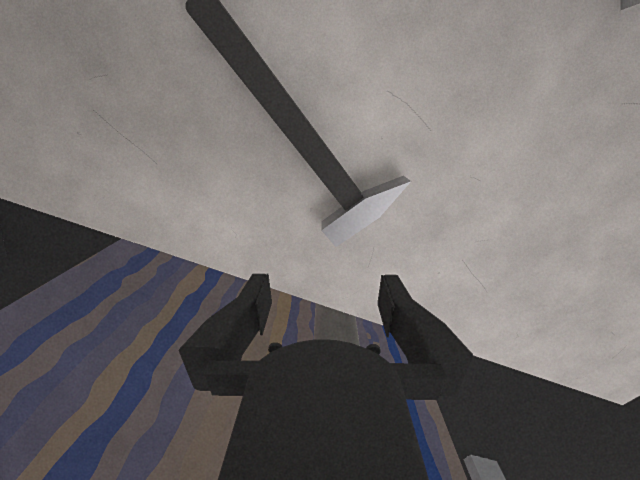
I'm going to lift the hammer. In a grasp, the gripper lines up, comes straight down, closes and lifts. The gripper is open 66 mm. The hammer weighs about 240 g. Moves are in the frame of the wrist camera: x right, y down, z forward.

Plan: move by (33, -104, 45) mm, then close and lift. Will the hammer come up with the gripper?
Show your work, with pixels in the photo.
Open fingertips: (323, 147) and (406, 147)
Their height above the table: 3 mm
Way in: a finger hits the hammer at (322, 141).
Answer: No

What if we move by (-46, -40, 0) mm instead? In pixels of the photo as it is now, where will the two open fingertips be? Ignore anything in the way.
(194, 222) and (302, 223)

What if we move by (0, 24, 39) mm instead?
(281, 308) and (366, 309)
